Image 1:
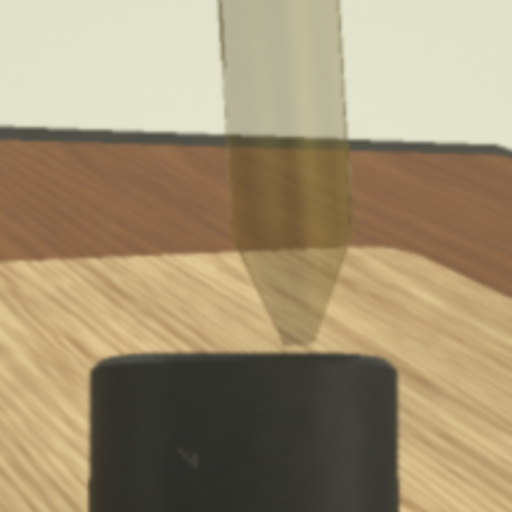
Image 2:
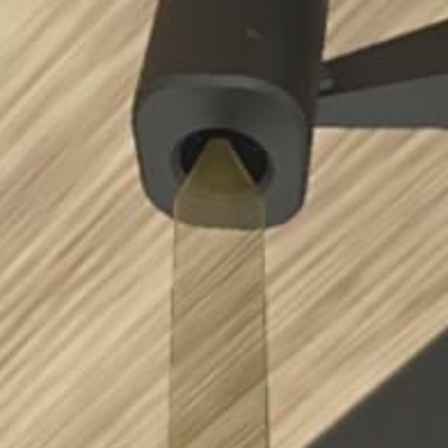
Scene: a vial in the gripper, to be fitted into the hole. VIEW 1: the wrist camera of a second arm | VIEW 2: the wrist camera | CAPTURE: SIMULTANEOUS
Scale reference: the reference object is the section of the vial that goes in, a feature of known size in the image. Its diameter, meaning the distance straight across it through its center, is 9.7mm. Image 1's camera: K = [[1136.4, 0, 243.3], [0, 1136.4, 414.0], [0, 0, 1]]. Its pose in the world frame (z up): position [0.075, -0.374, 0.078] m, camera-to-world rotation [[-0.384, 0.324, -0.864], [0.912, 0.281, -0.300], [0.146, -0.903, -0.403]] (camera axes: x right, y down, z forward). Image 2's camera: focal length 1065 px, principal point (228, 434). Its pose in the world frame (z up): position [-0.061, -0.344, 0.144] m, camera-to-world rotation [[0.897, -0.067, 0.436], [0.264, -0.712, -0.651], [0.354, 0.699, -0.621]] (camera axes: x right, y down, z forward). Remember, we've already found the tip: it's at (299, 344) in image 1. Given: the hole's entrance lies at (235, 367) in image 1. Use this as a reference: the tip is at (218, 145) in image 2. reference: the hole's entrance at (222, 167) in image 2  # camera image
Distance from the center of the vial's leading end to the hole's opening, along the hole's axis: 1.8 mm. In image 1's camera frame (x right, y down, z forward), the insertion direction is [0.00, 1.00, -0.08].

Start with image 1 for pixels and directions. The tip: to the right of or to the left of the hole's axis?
right

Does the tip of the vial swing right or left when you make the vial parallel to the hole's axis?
left

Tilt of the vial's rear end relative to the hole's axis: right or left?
left

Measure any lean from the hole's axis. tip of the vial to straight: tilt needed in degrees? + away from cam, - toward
-7°

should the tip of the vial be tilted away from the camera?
no
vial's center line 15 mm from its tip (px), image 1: (287, 157)
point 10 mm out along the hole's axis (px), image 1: (235, 245)
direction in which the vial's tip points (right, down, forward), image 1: [0.06, 1.00, 0.05]
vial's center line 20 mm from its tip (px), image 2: (218, 291)
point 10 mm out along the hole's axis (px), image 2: (210, 231)
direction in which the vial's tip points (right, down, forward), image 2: [0.00, -0.88, 0.47]
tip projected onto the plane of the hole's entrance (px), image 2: (220, 134)
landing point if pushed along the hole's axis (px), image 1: (299, 366)

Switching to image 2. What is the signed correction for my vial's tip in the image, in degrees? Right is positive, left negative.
8°
